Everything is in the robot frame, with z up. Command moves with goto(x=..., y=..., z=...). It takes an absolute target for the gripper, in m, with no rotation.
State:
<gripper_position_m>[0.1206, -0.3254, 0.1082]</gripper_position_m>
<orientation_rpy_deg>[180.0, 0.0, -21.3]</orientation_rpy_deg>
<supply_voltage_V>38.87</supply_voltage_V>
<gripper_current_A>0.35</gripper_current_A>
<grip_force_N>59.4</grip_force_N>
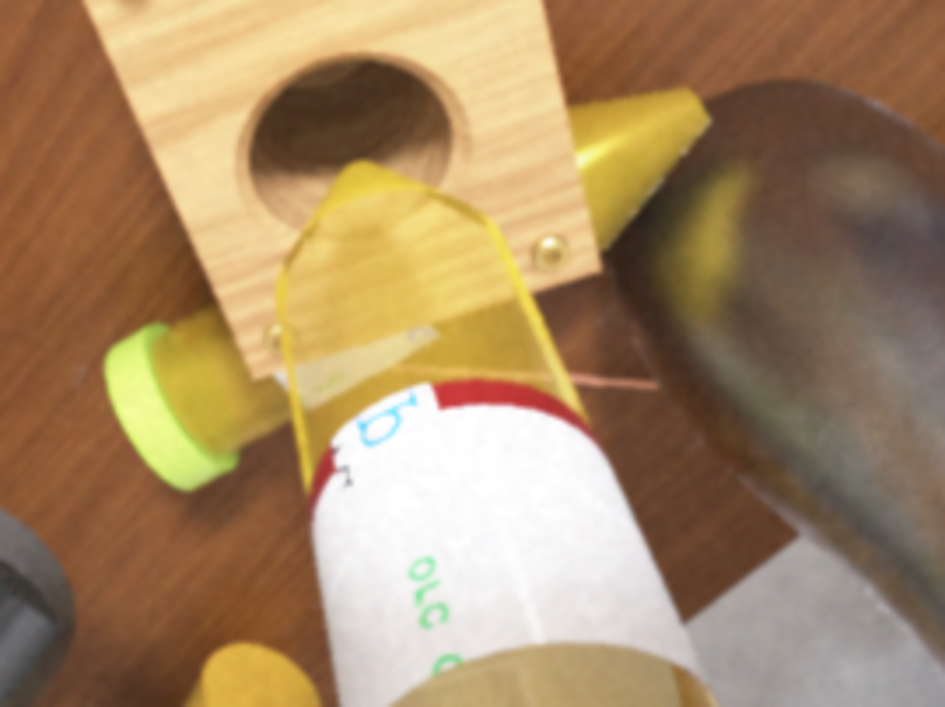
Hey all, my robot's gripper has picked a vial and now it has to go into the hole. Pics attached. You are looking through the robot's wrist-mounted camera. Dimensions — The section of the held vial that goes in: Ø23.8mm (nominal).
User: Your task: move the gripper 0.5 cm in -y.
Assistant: goto(x=0.1206, y=-0.3304, z=0.1082)
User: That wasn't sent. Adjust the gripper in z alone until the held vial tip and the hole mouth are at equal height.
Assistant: goto(x=0.1206, y=-0.3254, z=0.1029)
